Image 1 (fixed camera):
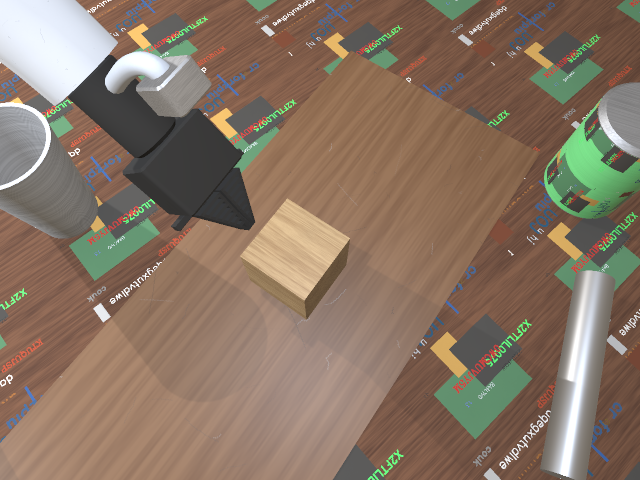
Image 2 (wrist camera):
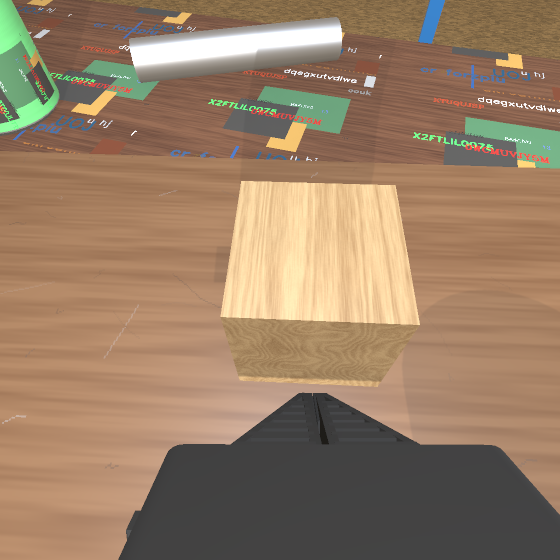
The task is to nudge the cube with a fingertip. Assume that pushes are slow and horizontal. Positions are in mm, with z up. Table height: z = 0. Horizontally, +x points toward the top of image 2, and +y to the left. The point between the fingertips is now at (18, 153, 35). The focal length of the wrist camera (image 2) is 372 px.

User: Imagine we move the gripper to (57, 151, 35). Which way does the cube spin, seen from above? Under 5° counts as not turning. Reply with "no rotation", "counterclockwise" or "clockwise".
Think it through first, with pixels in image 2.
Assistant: The push goes from (312, 415) to (313, 316).
In image 2, it goes mostly up.
The center of mass is at (312, 289). Projected to the push's height, it's at (313, 284).
The push's line passes through the center of mass.
Pushing up, through the center of mass, slides it with almost no turn.
Answer: no rotation
